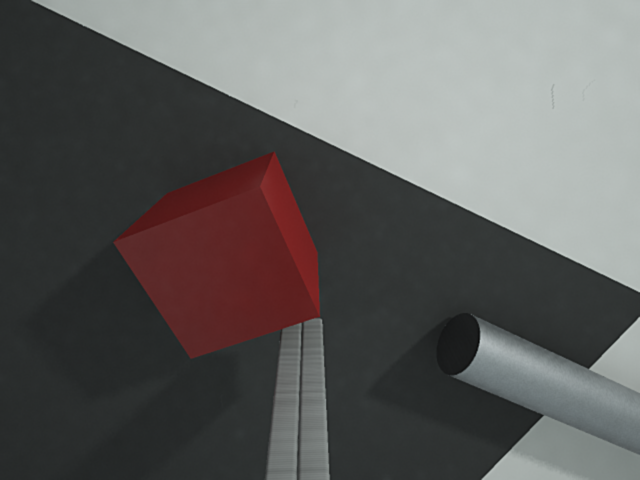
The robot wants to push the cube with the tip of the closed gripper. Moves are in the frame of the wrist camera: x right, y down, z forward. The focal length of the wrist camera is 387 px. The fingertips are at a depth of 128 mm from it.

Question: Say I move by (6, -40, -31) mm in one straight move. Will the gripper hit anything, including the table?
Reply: Yes

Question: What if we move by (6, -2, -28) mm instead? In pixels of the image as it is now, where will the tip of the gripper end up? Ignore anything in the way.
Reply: (319, 372)

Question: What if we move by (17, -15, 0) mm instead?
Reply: (354, 302)

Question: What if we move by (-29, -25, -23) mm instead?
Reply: (192, 279)

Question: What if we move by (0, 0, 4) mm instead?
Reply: (303, 345)
